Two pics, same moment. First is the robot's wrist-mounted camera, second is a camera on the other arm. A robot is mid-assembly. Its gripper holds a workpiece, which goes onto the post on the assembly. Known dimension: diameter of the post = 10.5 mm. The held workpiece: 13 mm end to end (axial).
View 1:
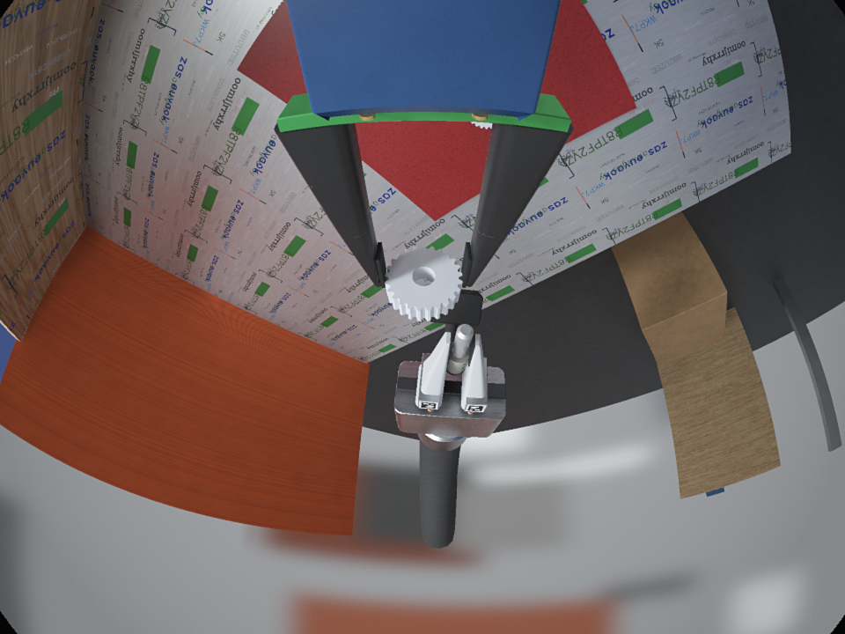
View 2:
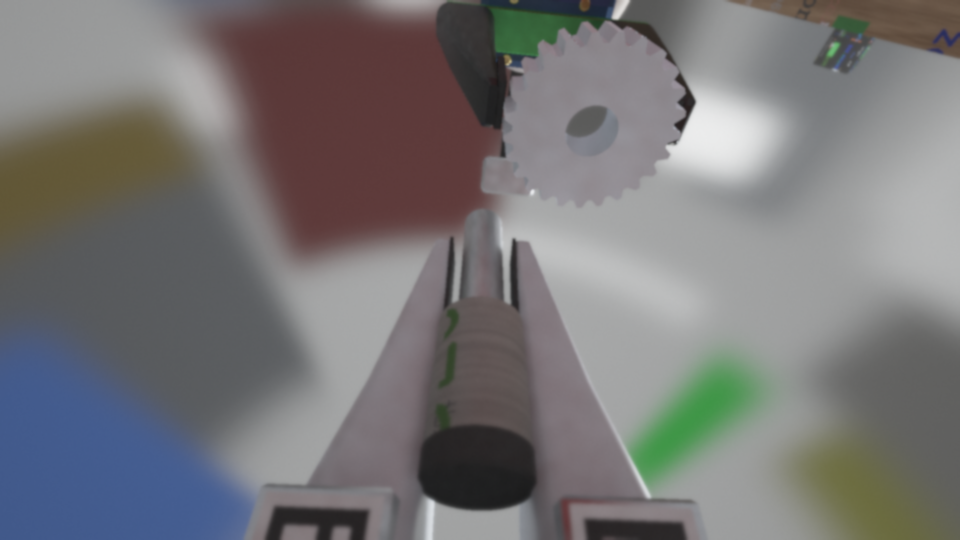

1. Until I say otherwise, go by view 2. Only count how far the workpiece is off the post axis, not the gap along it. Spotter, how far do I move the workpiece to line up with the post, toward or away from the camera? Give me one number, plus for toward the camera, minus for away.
-16 mm
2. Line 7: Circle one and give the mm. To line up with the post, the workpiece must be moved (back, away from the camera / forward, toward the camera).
Back, away from the camera, 16 mm
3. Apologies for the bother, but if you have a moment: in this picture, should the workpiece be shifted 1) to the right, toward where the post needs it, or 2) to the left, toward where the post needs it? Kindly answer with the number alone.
2
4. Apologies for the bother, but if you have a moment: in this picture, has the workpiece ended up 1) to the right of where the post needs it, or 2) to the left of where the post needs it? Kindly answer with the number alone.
1
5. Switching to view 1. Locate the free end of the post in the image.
(465, 330)
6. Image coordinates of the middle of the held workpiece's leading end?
(423, 287)
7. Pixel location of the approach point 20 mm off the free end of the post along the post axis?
(469, 316)
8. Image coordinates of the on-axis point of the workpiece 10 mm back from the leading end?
(423, 279)
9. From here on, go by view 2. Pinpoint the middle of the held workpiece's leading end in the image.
(591, 132)
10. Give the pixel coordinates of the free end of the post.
(483, 220)
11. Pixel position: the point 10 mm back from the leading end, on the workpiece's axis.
(584, 118)
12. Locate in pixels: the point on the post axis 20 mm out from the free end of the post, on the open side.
(484, 187)
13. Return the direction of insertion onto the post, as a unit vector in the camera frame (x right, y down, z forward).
[-0.03, 0.64, -0.77]
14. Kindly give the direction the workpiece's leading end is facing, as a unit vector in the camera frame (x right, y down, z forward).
[-0.03, 0.64, -0.77]
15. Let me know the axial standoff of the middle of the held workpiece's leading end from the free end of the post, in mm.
7 mm
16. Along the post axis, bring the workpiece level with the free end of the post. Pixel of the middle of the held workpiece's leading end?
(596, 142)
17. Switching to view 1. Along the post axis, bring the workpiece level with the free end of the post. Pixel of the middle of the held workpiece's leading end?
(423, 293)
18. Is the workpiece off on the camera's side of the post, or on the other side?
the other side
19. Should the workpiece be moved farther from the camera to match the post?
No
